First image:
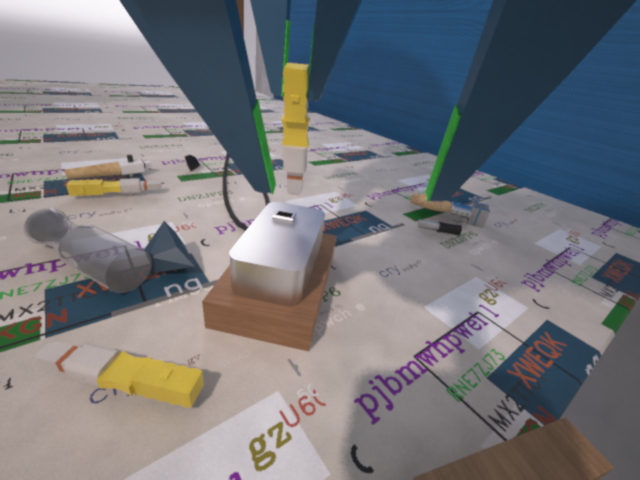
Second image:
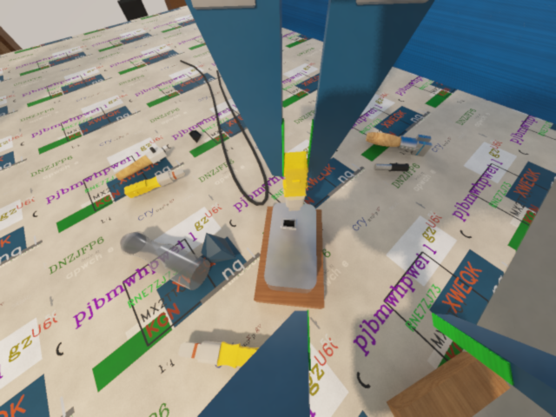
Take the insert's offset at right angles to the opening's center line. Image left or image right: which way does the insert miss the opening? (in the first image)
Image right

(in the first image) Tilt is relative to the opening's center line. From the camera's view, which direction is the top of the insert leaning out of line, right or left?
Left

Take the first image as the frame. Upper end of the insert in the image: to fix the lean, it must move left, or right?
right

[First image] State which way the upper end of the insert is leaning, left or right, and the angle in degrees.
Left, 3 degrees

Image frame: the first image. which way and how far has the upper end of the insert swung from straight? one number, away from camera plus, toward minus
-11°

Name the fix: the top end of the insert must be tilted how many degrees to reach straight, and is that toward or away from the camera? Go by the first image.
11 degrees away from the camera

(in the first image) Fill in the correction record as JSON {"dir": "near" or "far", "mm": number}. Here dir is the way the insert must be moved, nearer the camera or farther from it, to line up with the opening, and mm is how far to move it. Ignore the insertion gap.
{"dir": "near", "mm": 7.2}

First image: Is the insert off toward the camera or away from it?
away

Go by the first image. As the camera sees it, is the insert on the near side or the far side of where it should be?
the far side
